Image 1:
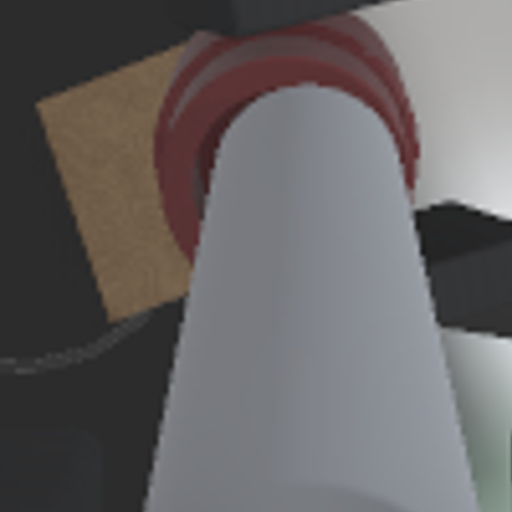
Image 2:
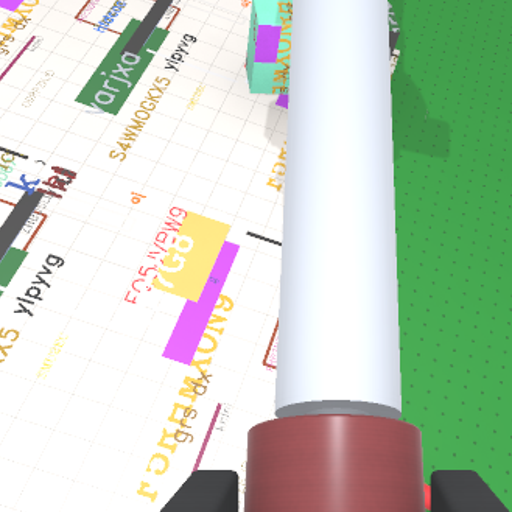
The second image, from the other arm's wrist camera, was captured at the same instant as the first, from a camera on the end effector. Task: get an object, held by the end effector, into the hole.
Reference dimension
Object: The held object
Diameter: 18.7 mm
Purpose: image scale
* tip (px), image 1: [307, 177]
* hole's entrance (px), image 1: [286, 182]
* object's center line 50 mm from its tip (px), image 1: [309, 320]
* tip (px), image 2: [338, 415]
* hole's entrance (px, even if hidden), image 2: [334, 431]
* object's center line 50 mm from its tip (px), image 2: [339, 136]
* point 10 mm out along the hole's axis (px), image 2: [334, 367]
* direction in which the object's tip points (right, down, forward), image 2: [-0.01, 0.92, -0.38]
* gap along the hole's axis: 2 mm
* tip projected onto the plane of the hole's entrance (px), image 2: [338, 429]
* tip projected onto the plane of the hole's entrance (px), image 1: [307, 173]
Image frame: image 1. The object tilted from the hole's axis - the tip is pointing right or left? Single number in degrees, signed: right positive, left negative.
0
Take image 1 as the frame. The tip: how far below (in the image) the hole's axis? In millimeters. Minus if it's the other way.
-1
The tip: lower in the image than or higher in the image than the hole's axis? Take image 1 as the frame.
higher
